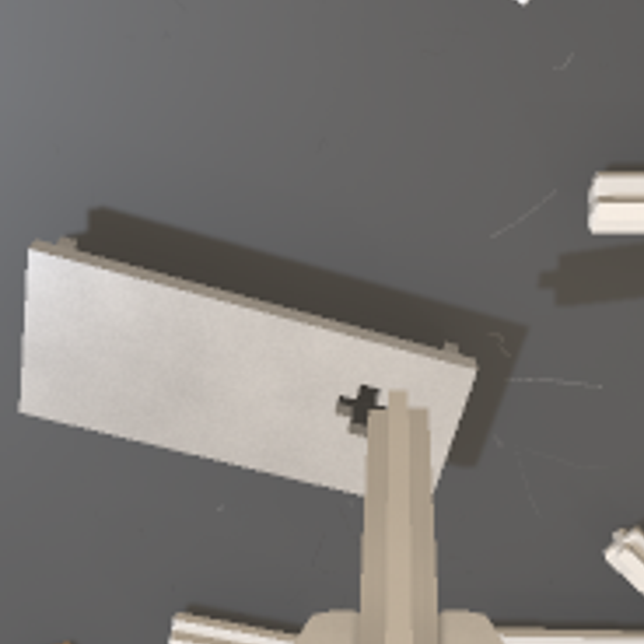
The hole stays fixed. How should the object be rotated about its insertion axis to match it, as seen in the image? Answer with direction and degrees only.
clockwise 16 degrees

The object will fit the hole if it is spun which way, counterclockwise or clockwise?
clockwise

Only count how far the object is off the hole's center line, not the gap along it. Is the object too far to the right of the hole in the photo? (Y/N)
Y

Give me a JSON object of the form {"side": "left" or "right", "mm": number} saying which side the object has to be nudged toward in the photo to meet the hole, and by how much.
{"side": "left", "mm": 7}

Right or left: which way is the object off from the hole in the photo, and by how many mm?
Right, 7 mm

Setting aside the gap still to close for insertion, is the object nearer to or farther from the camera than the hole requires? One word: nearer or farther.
nearer
